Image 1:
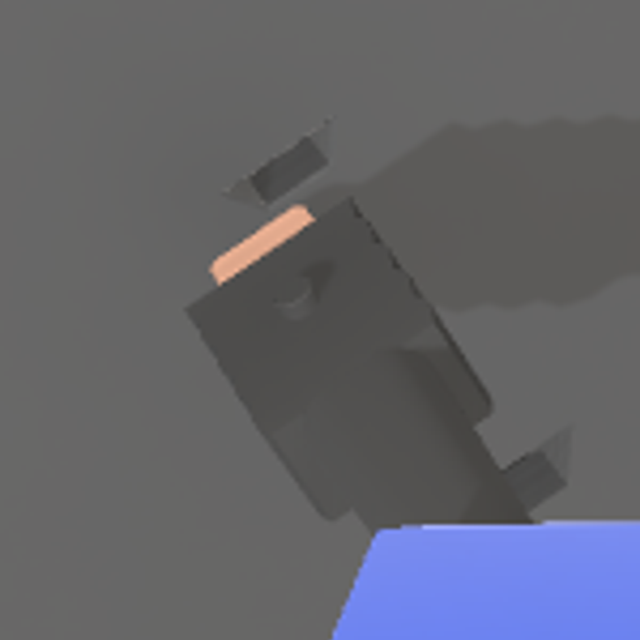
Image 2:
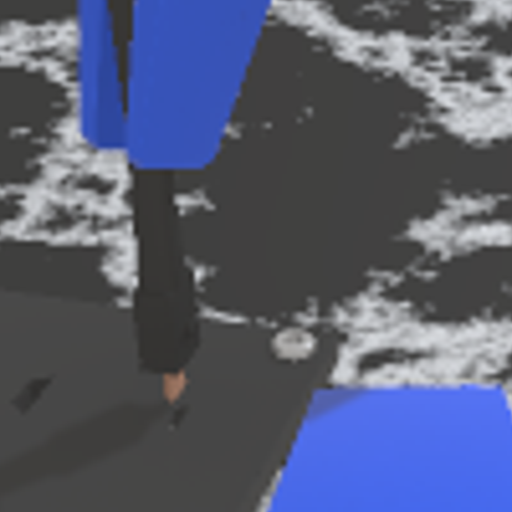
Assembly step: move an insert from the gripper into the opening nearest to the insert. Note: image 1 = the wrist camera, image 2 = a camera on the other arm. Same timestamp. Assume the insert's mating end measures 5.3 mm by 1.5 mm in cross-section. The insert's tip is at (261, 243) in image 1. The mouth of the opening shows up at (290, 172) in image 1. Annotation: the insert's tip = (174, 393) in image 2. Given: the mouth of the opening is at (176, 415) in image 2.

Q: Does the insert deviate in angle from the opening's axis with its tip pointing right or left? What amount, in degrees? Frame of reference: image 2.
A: 0 degrees
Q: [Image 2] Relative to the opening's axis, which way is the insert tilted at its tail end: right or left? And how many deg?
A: 0 degrees
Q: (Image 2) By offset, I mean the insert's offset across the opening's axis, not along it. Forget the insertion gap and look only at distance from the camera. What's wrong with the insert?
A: Too far from the camera.
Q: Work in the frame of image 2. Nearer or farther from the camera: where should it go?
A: nearer
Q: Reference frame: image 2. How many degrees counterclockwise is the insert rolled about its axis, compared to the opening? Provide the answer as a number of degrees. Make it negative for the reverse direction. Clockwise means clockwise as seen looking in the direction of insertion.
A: 0
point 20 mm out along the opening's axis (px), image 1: (424, 358)
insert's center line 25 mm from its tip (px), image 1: (430, 493)
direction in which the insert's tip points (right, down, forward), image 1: [-0.35, -0.53, 0.77]
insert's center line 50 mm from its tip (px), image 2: (140, 65)
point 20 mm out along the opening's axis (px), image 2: (163, 294)
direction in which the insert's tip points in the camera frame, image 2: [0.01, 0.81, 0.59]
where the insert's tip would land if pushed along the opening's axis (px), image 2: (175, 402)
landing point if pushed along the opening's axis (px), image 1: (251, 229)
